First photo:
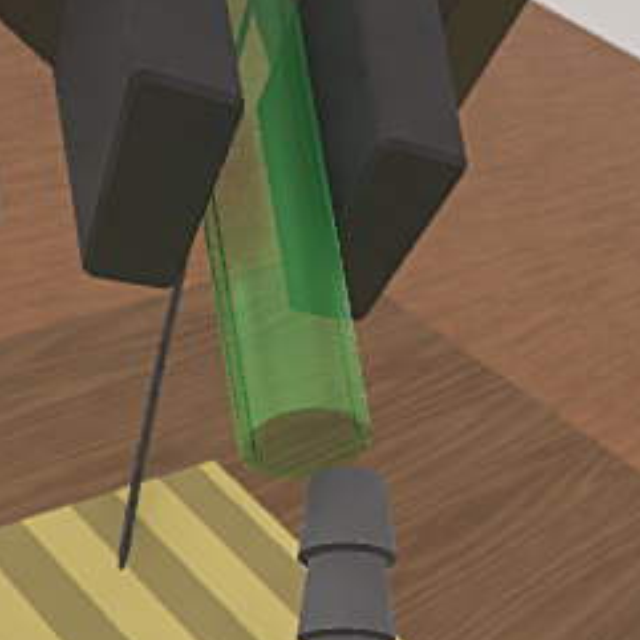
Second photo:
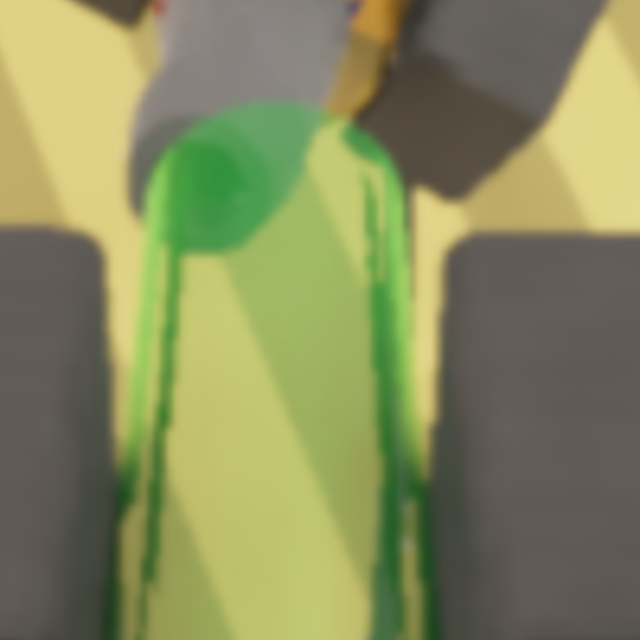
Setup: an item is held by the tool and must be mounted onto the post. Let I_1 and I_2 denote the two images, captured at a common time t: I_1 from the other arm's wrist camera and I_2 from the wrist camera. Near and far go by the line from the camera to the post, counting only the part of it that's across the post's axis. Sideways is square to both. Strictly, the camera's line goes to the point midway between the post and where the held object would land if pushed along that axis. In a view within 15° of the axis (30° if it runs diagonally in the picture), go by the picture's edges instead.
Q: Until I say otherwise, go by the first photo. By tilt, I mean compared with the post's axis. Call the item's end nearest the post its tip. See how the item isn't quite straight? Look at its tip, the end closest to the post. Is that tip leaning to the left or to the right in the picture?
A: Right
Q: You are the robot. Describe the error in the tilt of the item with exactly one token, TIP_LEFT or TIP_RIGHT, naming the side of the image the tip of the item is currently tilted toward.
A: TIP_RIGHT
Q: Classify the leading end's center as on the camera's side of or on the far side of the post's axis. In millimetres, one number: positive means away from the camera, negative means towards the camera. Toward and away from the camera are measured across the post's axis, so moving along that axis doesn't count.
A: -1.4
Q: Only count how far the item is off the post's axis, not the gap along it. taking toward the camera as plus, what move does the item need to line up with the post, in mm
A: -1.4 mm
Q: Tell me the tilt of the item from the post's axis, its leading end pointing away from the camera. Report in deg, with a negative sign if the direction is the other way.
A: -4.9
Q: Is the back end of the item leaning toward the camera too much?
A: No
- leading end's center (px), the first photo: [306, 448]
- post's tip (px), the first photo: [347, 482]
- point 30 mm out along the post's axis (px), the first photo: [351, 157]
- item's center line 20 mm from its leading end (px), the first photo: [271, 242]
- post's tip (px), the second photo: [197, 186]
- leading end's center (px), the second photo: [274, 215]
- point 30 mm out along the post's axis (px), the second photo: [70, 461]
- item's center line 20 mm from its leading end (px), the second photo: [273, 458]
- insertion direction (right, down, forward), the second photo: [0.10, -0.46, 0.88]
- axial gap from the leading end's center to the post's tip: 2.4 mm
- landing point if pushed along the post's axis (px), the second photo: [280, 198]
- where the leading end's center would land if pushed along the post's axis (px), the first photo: [306, 475]
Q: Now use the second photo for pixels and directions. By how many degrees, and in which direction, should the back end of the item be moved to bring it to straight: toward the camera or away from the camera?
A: 5.6°, toward the camera
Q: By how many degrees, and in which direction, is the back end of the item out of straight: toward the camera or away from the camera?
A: 5.6°, away from the camera
